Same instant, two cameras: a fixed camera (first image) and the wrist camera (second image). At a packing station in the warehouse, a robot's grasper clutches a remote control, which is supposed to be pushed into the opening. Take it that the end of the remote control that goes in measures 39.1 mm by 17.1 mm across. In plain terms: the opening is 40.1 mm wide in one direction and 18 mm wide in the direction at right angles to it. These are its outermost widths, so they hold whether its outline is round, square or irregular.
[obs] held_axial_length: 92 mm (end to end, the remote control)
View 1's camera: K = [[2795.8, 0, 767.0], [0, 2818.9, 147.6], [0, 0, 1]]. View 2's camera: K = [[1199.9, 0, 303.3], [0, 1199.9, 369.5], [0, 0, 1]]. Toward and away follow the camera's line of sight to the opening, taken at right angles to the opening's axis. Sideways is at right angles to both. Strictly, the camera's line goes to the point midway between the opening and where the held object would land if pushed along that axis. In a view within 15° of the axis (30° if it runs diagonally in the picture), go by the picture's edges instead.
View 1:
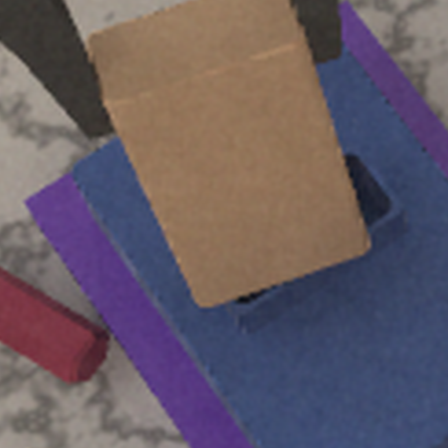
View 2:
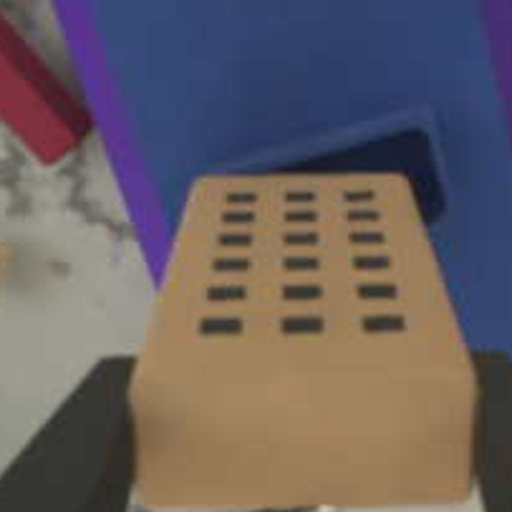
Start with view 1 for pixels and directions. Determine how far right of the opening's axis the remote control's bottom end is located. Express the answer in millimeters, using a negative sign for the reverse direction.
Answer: -5.8
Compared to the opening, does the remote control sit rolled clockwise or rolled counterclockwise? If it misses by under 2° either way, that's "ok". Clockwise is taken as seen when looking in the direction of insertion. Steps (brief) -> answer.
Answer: Across its leading end, its midline runs from x=191, y=277 to x=358, y=220
Matched to the opening, that would run from x=201, y=296 to x=349, y=201
So it's rolled about 16° clockwise
Answer: clockwise
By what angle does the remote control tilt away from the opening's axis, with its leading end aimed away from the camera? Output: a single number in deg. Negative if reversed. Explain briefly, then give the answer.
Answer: Leading end at x=275, y=248
50 mm back along its center line: x=234, y=140
If it were straight, that would be at x=234, y=140
The difference has a component of 0.0 px closer to the camera
At about 4.37 px/mm, that's 0.0 / 4.37 = 0.0 mm
Its back end leans asin(0.0 / 50) = 0° that way
Answer: 0
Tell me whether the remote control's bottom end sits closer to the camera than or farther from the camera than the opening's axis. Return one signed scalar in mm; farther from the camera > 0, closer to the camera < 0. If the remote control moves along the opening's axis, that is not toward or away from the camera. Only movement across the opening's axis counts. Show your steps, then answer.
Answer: View 1: leading end at x=275, y=248, opening at x=296, y=228
View 2: leading end at x=300, y=220, opening at x=331, y=202
Let g be the gap along the axis, d the offset away from view 1's camera, and s the offset to the right in view 1
s ≈ -5.8 mm
In view 1 it looks -2.6 mm out along the axis: 0.46 g + 0.89 d + 0.01 s = -2.6
In view 2 it looks 2.5 mm out along the axis: 0.26 g - 0.96 d + 0.06 s = 2.5
Solving: g = 0.1 mm, d = -2.9 mm
Answer: -2.9
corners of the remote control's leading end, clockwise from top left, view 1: x=182, y=246, x=348, y=190, x=369, y=250, x=201, y=308
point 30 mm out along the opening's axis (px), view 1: x=273, y=164
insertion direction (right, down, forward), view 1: [0.01, 0.46, 0.89]
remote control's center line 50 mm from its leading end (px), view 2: x=302, y=315
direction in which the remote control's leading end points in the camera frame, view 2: [-0.01, -0.39, 0.92]
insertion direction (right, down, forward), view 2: [-0.01, -0.39, 0.92]
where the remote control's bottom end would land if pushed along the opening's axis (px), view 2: x=300, y=220
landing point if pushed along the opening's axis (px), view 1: x=275, y=249
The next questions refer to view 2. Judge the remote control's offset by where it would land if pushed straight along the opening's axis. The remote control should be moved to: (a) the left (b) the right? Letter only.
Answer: b
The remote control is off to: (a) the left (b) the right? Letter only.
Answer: a
